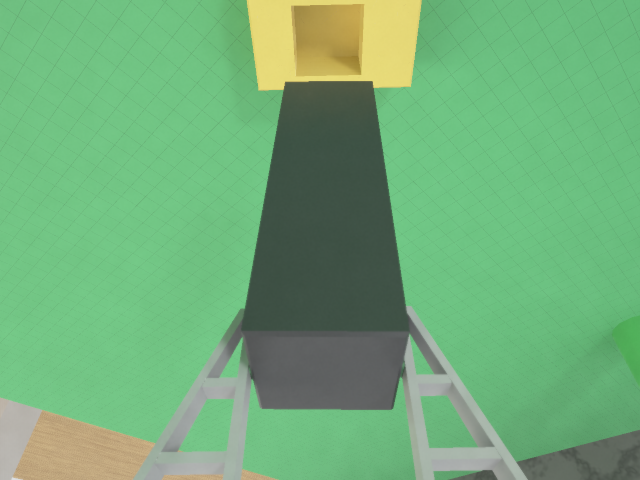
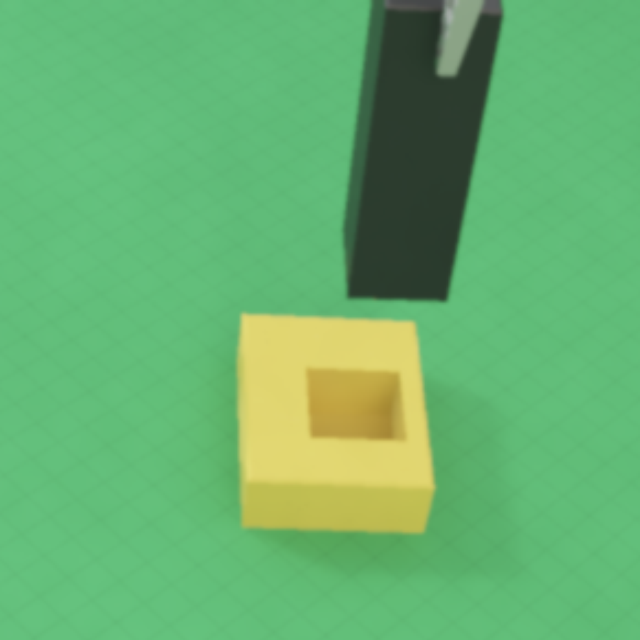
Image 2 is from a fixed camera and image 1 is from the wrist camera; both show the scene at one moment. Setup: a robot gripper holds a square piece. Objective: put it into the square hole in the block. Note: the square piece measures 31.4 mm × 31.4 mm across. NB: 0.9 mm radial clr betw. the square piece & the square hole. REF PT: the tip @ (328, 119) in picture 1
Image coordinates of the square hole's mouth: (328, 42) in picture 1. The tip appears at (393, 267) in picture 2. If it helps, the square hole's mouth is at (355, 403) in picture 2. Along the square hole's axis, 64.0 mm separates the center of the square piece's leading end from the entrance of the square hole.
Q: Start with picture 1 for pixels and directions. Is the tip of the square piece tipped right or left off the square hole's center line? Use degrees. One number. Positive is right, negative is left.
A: +1.3
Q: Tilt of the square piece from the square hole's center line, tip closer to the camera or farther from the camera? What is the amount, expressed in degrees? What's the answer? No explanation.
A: 1.5 deg farther
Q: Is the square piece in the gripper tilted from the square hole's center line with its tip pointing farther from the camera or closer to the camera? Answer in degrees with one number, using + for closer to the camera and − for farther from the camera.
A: -1.5
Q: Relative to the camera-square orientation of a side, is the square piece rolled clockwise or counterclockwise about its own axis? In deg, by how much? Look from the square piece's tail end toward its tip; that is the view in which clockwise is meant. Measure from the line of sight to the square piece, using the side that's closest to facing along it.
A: 0.9 deg counterclockwise
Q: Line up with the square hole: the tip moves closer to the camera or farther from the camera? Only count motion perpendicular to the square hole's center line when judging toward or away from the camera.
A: Closer
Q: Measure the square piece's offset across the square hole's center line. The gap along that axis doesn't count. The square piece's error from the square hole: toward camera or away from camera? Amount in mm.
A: Away from camera, 4.1 mm.
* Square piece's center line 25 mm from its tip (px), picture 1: (328, 156)
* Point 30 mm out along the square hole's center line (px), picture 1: (329, 70)
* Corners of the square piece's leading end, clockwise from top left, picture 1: (287, 82), (370, 82), (365, 153), (292, 153)
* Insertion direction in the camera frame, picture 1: [-0.01, -0.71, 0.70]
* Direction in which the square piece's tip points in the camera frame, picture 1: [0.01, -0.69, 0.72]
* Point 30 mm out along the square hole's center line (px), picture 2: (366, 341)
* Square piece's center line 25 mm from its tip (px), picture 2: (403, 207)
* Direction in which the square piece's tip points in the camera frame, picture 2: [-0.08, 0.62, 0.78]
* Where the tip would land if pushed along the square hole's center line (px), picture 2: (367, 405)
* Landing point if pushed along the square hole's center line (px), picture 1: (326, 50)
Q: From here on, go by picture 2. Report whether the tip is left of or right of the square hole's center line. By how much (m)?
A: 0.0042 m right
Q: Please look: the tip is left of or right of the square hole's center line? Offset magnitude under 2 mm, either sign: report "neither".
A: Right
